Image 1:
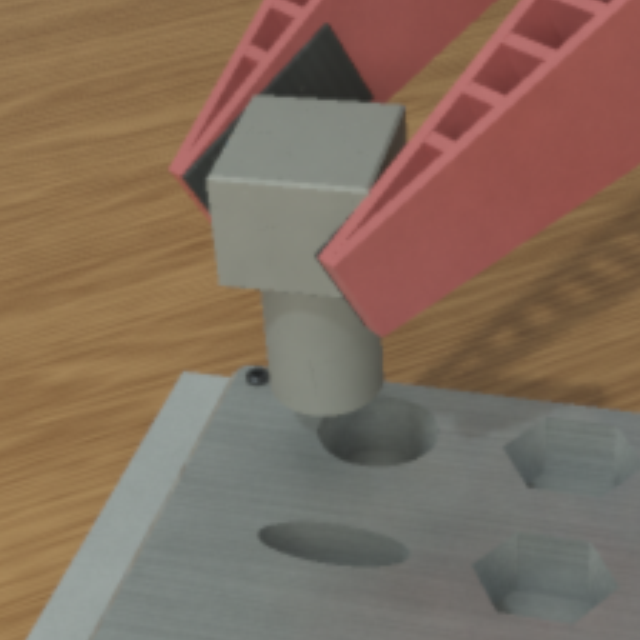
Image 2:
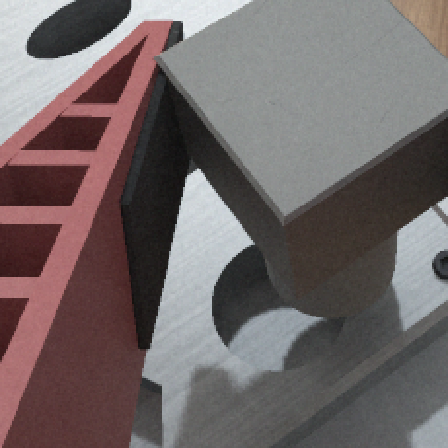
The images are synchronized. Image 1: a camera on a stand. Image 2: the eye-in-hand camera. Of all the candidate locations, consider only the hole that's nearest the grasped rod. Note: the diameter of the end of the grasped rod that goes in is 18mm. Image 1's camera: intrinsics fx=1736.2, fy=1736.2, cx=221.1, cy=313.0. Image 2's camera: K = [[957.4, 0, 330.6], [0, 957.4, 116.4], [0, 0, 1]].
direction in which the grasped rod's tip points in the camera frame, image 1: [0.10, 0.80, 0.60]
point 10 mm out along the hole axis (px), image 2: (276, 281)
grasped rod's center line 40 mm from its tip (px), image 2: (316, 96)
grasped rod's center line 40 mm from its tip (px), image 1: (310, 165)
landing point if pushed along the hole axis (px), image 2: (330, 274)

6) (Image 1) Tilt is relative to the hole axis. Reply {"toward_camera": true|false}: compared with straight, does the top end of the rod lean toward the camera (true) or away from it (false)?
{"toward_camera": true}

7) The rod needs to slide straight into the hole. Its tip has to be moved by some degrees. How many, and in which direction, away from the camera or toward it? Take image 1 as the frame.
5 degrees, toward the camera.
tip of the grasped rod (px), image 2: (331, 255)
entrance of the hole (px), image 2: (279, 302)

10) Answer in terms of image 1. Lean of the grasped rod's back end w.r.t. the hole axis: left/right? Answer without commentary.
left

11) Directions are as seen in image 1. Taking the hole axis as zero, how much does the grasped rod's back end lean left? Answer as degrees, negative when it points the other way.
2
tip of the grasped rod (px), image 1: (327, 379)
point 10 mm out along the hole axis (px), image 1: (377, 378)
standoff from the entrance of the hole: 8.1 mm
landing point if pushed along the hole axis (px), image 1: (328, 420)
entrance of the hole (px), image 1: (378, 430)

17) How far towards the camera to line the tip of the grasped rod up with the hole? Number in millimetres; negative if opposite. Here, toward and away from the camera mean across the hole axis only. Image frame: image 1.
2.9

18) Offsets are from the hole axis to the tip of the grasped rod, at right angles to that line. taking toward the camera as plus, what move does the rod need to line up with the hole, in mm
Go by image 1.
+2.9 mm

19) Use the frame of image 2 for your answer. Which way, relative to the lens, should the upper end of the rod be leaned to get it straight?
Toward the lens
